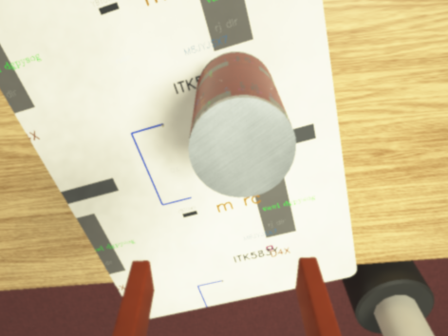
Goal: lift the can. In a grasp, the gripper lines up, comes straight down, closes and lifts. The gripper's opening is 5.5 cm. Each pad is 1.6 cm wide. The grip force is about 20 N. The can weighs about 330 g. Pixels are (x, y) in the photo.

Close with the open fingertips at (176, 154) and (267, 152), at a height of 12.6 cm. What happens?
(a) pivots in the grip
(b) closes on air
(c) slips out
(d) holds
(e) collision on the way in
b
